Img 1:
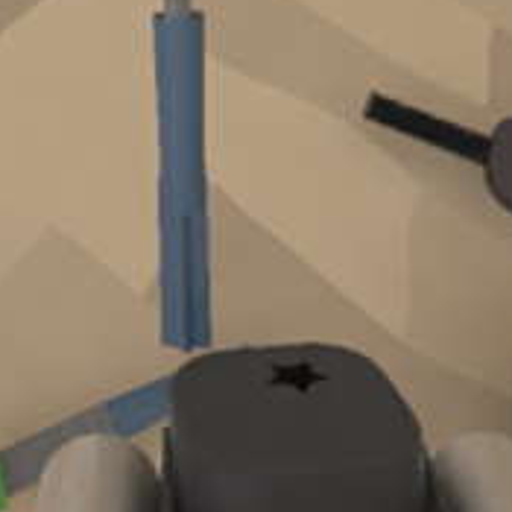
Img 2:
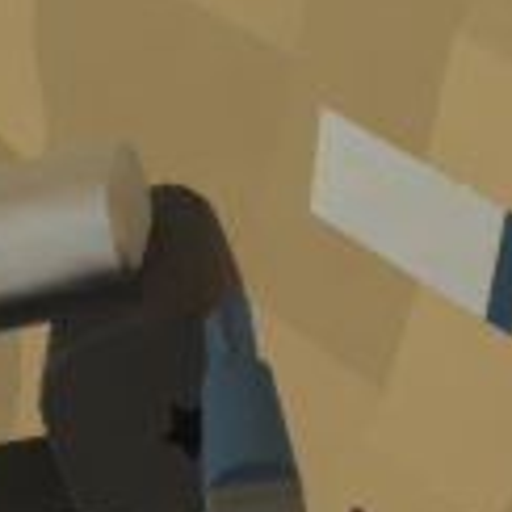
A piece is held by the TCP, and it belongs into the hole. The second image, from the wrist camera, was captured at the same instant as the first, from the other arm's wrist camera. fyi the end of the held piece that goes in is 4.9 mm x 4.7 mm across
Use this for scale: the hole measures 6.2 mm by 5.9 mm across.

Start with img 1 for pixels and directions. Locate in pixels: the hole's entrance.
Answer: [296, 376]
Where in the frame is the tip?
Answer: [187, 343]
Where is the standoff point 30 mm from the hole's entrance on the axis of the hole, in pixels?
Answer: [283, 40]
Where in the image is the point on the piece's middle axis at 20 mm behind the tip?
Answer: [181, 132]
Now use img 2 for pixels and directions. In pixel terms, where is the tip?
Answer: [229, 315]
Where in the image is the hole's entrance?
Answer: [191, 429]
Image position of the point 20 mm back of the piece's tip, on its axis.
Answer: [243, 419]
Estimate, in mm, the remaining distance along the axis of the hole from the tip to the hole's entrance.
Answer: 0 mm
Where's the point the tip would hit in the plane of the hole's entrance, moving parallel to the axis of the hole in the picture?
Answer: [229, 314]
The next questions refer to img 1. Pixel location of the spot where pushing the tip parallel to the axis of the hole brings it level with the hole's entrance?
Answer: [187, 344]
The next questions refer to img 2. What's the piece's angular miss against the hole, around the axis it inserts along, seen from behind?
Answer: 13 degrees clockwise
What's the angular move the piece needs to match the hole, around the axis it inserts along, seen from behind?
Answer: 13 degrees counterclockwise
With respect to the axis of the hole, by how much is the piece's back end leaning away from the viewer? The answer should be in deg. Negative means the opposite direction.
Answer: 0
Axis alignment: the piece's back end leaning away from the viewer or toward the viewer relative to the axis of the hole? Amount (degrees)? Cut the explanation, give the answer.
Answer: 0 deg
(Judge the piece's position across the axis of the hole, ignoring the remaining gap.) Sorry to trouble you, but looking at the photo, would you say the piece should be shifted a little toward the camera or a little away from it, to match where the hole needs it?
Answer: away
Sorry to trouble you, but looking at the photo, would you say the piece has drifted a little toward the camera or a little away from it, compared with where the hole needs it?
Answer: toward
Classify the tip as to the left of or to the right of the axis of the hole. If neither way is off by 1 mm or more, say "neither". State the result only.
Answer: right
